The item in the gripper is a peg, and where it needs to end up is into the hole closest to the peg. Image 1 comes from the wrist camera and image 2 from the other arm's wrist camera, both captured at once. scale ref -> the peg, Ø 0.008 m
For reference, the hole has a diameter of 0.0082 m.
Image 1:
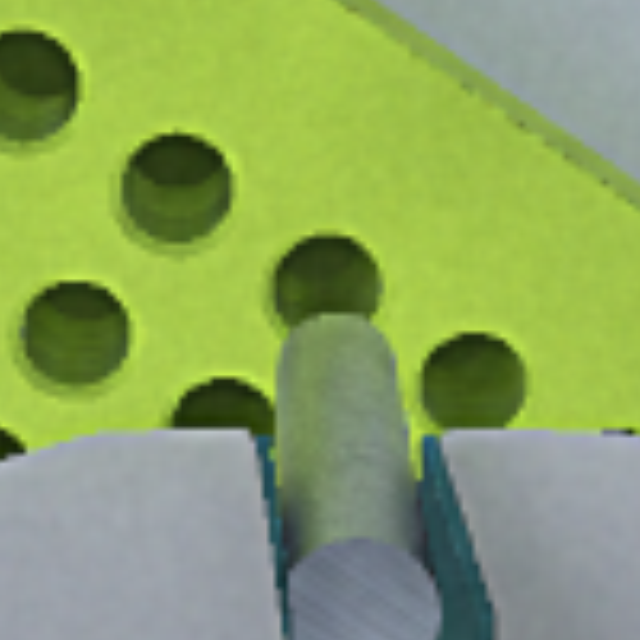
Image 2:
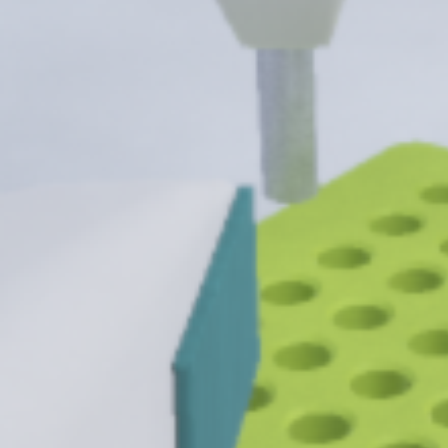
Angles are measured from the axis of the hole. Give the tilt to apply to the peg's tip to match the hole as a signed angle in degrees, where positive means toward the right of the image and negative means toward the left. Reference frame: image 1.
-2°
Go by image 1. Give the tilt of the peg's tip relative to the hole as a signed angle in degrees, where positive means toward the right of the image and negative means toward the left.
+2°
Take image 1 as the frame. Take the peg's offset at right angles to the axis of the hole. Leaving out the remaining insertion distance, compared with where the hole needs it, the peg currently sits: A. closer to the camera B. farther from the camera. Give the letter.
B
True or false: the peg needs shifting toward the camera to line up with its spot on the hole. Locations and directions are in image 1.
True
